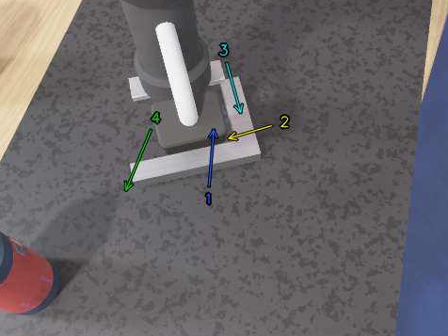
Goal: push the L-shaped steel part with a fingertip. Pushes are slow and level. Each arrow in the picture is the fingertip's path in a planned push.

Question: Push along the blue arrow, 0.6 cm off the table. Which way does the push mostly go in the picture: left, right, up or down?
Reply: up

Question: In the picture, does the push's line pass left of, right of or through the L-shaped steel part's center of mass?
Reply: Through it

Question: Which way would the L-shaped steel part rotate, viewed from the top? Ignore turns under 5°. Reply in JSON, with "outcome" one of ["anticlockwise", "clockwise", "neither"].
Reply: {"outcome": "neither"}
